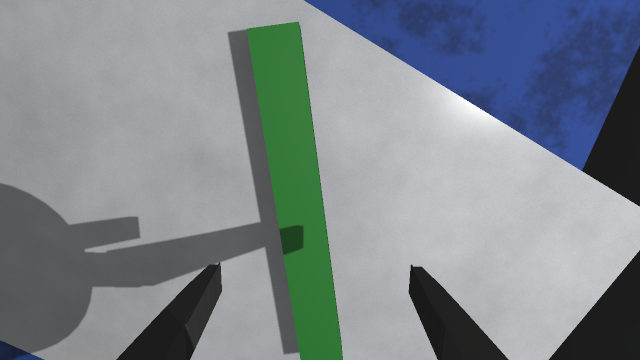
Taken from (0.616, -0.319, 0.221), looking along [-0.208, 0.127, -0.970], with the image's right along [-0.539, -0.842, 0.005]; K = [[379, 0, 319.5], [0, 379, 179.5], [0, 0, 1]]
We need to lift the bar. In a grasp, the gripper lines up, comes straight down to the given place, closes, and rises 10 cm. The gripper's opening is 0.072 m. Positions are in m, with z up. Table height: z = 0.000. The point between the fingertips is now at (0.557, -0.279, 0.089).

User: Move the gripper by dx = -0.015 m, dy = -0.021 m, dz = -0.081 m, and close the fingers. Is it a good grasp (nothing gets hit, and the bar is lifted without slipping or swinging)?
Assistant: No
